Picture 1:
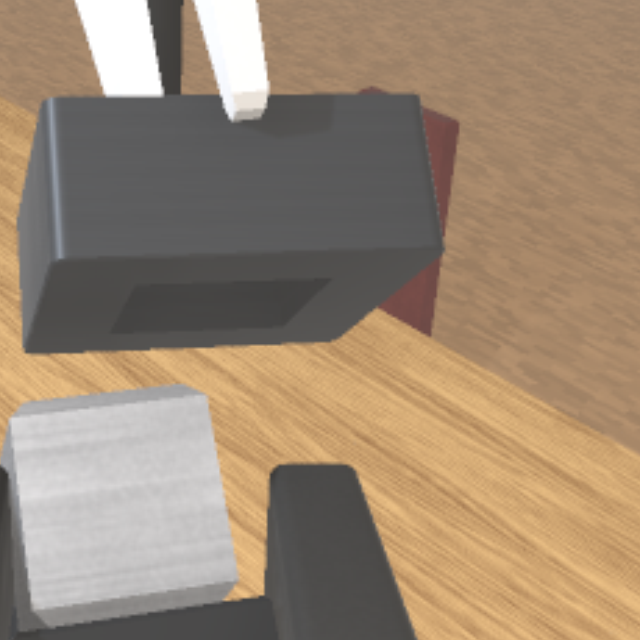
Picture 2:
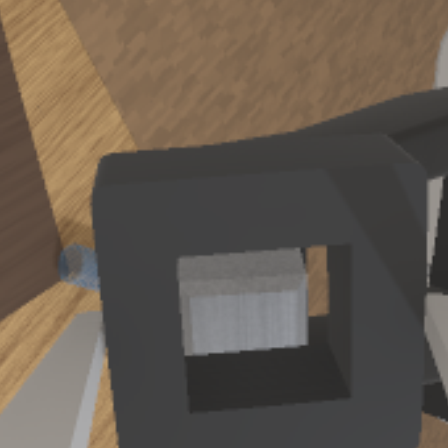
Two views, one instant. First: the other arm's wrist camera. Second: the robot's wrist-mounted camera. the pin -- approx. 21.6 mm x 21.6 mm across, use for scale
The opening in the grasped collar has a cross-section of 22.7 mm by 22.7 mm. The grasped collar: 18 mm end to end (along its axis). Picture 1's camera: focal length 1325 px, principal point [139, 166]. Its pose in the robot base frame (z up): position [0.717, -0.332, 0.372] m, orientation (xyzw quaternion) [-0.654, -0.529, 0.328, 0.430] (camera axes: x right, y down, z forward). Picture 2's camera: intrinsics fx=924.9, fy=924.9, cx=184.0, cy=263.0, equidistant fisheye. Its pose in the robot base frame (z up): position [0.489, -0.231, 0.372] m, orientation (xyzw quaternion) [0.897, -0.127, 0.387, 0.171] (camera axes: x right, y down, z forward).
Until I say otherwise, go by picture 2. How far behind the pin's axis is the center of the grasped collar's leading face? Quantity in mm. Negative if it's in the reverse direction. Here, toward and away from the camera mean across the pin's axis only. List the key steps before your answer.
Picture 2: leading end at [253, 281], pin at [245, 340]
Picture 1: leading end at [214, 307], pin at [95, 411]
Let g be the gap along the axis, d the offset away from picture 2's camera, and s the offset to the right in picture 2
s ≈ 2.4 mm
In picture 2 it looks -8.7 mm out along the axis: 0.48 g + 0.87 d - 0.01 s = -8.7
In picture 1 it looks 10.0 mm out along the axis: 0.98 g + 0.04 d + 0.22 s = 10.0
Solving: g = 10.3 mm, d = -15.7 mm
Answer: -15.7
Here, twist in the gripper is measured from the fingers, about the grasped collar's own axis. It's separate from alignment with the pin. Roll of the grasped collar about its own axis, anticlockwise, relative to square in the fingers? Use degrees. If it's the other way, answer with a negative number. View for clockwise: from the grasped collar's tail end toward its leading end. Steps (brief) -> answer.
Across its leading end, its midline runs from [110, 293] to [392, 270]
Square in the fingers, that would run from [110, 293] to [392, 270]
So it's rolled about 0°
Answer: 0
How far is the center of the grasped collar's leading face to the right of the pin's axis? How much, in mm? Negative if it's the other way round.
2.4
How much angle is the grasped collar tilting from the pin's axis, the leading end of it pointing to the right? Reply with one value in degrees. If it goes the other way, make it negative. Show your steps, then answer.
Leading end at [253, 281]
10 mm back along its center line: [261, 307]
If it were straight, that would be at [257, 311]
The difference has a component of 4.3 px to the right
At about 7.08 px/mm, that's 4.3 / 7.08 = 0.6 mm
Its tail end leans asin(0.6 / 10) = 3° that way, so its leading end points to the left
Answer: -3
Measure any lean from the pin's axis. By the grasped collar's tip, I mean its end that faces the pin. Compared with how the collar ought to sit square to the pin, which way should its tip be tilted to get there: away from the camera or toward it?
Toward it
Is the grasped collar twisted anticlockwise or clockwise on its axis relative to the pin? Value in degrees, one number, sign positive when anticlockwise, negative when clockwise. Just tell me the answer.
0
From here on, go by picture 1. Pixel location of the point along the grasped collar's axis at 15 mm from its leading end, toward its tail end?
[203, 190]
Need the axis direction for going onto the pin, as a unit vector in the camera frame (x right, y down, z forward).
[0.15, 0.91, -0.39]
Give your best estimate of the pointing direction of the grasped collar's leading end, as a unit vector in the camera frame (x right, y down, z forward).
[0.08, 0.93, -0.35]
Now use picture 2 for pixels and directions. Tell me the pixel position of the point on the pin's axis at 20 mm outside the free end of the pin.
[251, 405]
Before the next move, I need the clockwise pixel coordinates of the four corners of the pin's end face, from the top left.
[189, 297], [296, 291], [297, 381], [196, 388]
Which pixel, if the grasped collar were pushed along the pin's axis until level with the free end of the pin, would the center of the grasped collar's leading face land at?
[249, 254]
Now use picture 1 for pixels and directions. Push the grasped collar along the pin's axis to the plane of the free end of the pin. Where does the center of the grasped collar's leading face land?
[230, 392]
